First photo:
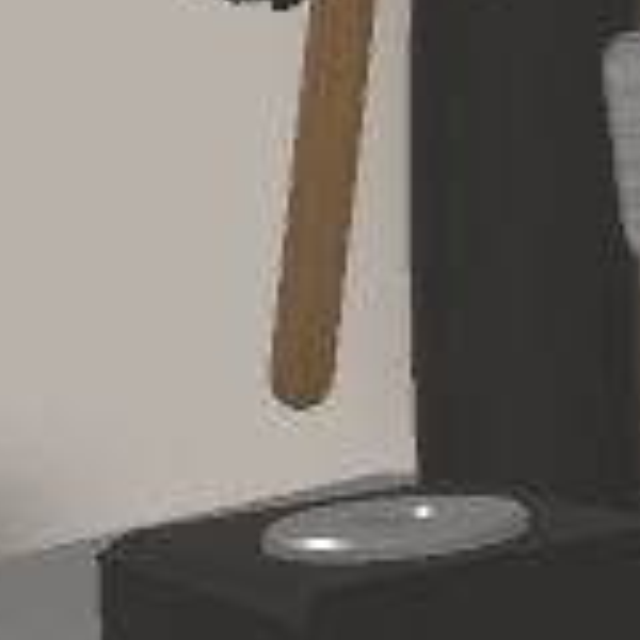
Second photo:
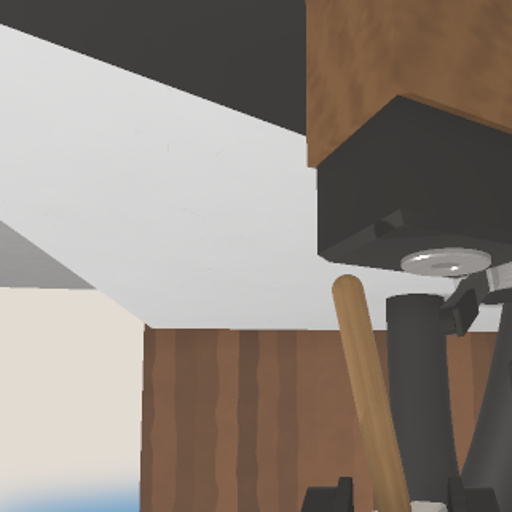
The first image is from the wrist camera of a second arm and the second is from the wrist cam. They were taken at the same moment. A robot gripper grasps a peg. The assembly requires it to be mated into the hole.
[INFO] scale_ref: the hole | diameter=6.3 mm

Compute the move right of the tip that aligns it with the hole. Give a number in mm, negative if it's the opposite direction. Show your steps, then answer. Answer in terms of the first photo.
Tip at x=297, y=408, hole at x=396, y=516
Gap along the axis ≈ 5.8 mm
Pushed straight in, it lands at x=301, y=475
Its miss has a component of 91.8 px left
Scale that way ≈ 12.58 px/mm
Offset = 91.8 / 12.58 = 7.3 mm
So: +7.3
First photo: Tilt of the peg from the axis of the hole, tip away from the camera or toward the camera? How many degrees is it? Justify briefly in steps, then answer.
If it were straight, the peg would be seen about 84° from end-on
It's seen about 78° from end-on
Its tail end leans 84 - 78 = 6° toward the camera, so its tip points away from the camera
So: away, 6 degrees
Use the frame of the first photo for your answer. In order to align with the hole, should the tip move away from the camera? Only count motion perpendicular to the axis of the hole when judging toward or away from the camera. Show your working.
The first photo: tip at x=297, y=408, hole at x=396, y=516
The second photo: tip at x=344, y=275, hole at x=446, y=266
Let g be the gap along the axis, d the offset away from the first photo's camera, and s the offset to the right in the first photo
s ≈ -7.3 mm
In the first photo it looks 9.9 mm out along the axis: 0.99 g + 0.16 d = 9.9
In the second photo it looks -18.1 mm across the axis (right is positive): -0.43 d + 0.9 s = -18.1
Solving: g = 5.7 mm, d = 26.8 mm
So: no
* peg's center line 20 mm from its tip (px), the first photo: x=323, y=180
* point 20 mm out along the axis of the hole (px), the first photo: x=380, y=246
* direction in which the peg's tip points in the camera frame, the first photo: [-0.11, 0.99, 0.01]
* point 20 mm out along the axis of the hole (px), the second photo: x=449, y=359
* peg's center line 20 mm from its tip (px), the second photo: x=368, y=384
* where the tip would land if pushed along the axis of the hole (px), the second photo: x=344, y=243
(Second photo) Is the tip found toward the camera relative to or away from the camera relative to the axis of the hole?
toward
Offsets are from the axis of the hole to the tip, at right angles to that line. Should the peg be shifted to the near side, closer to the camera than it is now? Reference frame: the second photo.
No
